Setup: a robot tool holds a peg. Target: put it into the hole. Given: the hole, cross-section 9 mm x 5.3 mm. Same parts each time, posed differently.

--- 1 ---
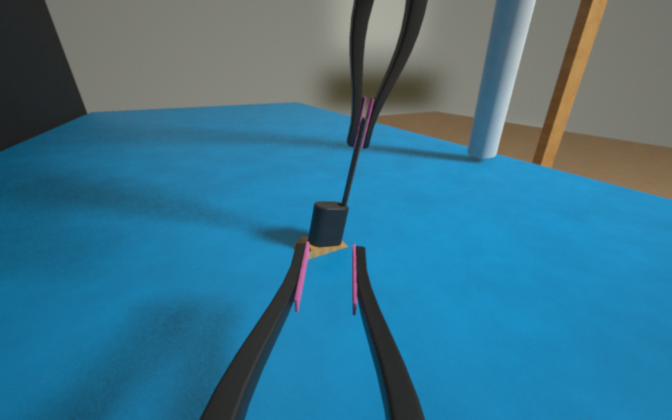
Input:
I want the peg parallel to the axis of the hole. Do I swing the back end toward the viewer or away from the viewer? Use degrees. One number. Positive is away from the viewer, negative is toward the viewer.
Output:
+11

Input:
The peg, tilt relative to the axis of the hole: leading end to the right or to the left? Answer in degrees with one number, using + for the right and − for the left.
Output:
-1

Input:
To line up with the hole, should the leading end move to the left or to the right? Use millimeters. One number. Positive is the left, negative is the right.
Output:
+3

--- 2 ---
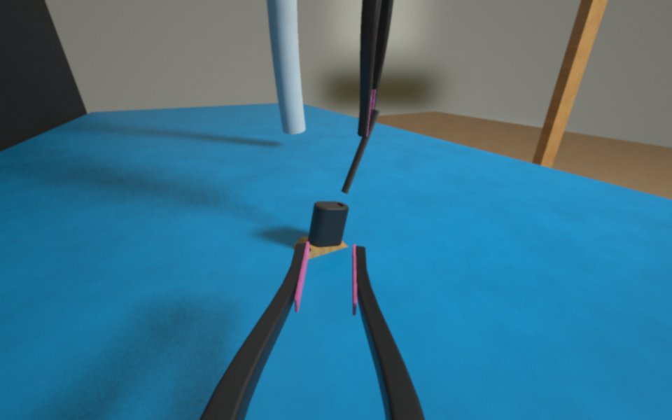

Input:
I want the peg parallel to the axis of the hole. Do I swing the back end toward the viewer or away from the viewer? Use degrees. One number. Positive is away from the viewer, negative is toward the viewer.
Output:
-8

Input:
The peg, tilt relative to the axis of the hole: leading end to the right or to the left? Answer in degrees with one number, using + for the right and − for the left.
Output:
-9

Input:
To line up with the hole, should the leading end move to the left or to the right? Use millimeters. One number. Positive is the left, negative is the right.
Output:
+1

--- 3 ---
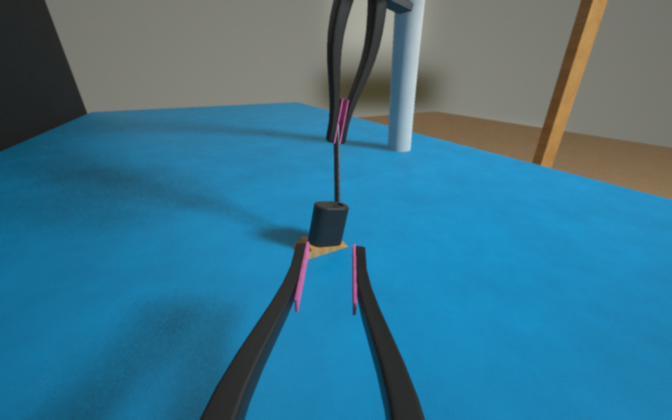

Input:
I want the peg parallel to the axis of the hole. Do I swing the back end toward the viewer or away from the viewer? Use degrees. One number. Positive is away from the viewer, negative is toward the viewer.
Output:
-18

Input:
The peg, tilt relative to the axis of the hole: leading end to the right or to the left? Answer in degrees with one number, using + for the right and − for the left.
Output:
+12

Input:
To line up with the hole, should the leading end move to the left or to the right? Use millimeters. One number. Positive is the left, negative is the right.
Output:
-3

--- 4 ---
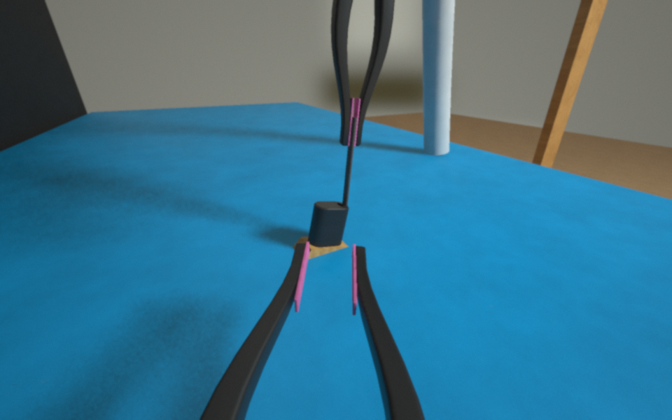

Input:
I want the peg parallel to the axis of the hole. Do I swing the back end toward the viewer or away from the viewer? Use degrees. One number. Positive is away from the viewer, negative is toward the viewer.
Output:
+4

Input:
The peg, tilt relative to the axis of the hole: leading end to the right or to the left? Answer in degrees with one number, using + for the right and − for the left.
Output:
+6

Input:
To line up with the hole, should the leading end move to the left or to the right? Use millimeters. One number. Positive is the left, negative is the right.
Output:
+4

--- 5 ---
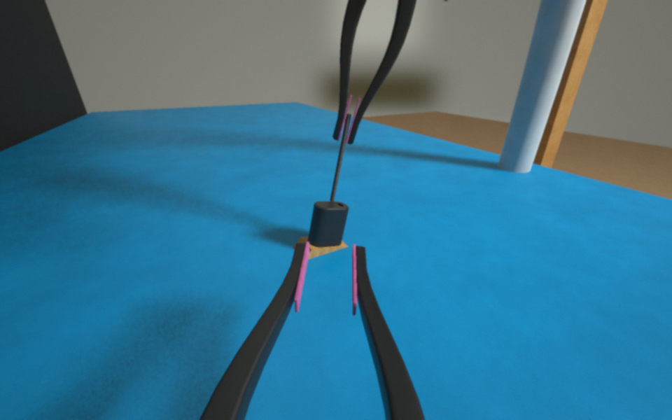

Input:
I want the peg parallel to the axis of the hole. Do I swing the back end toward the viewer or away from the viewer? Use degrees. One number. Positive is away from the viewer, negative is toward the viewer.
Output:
0

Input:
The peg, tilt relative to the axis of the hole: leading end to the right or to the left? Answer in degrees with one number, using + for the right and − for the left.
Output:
0

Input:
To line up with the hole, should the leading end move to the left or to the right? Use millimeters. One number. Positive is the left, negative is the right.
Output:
-8

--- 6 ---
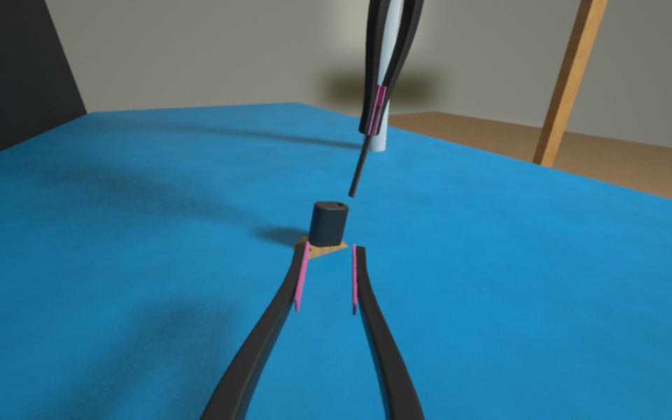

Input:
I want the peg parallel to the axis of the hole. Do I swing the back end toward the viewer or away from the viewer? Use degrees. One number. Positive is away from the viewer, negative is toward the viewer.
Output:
-3

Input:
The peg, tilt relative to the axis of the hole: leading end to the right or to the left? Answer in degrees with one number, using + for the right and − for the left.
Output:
-4

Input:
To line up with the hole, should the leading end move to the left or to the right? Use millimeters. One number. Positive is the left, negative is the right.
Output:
+8

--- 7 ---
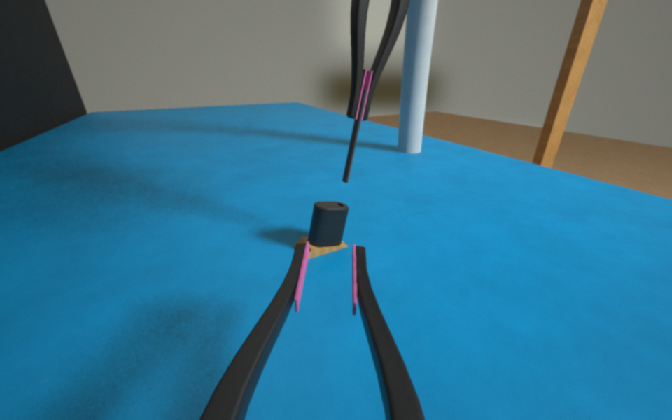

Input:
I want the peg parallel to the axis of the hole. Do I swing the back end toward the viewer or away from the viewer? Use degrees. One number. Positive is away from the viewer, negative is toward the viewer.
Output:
0

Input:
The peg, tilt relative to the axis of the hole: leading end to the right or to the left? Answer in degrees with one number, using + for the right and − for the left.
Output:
0

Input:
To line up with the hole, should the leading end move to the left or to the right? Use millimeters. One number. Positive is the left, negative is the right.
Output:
0

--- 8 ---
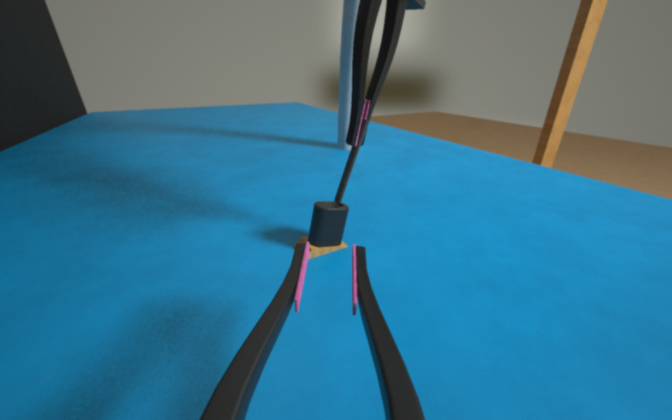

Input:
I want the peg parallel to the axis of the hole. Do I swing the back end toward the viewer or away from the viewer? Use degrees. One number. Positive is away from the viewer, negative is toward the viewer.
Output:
+4

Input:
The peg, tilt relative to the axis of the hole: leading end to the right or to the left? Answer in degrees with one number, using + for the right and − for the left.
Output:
-7

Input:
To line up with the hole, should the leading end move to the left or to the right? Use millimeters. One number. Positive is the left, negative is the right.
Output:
-3
